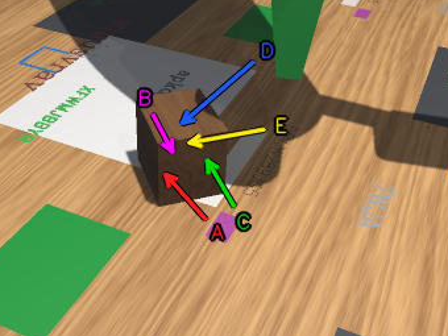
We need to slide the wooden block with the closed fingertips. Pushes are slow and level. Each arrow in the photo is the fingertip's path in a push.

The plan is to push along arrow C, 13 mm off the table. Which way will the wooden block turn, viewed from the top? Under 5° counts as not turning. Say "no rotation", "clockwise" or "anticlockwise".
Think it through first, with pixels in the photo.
The push goes from [233, 205] to [207, 160].
In the photo, it goes mostly up.
The center of mass is at [179, 145]. Projected to the push's height, it's at [179, 151].
The push's line passes right of the center of mass.
Pushing up, right of the center of mass, turns it counterclockwise.
Answer: anticlockwise
